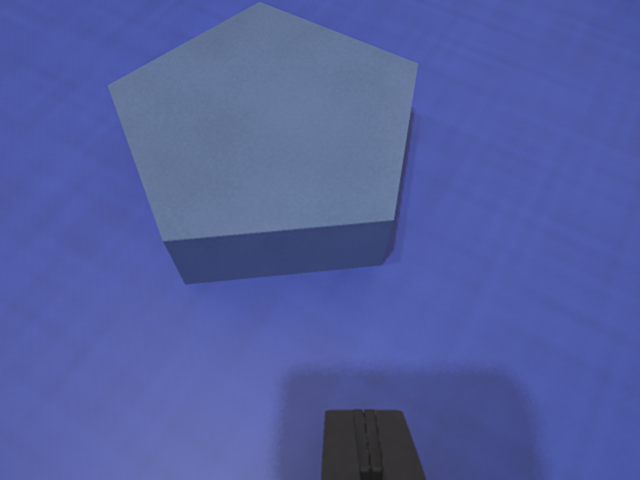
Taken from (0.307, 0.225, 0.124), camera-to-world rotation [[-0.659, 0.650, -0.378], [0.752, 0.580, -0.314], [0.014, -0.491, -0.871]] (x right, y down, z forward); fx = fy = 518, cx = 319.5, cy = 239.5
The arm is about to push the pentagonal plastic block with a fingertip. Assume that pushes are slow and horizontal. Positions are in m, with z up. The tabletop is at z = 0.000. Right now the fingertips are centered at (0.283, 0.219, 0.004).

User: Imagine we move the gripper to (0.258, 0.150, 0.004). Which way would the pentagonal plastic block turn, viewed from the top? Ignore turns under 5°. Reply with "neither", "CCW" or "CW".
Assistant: CW
